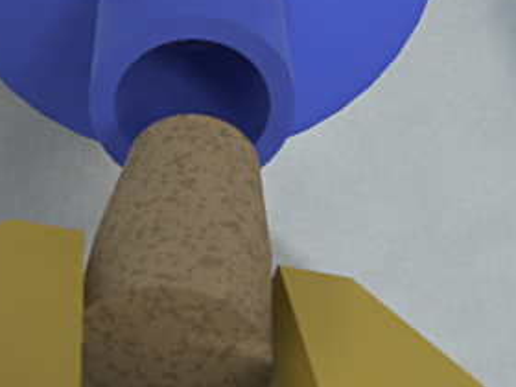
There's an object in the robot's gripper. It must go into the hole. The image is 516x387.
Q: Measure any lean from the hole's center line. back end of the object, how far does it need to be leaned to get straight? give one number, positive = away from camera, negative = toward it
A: -2°
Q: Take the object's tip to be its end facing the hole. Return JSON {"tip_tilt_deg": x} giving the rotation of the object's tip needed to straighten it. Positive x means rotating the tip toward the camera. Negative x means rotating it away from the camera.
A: {"tip_tilt_deg": -2}
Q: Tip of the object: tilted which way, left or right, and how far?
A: 5° to the right
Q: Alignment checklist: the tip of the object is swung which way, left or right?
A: right
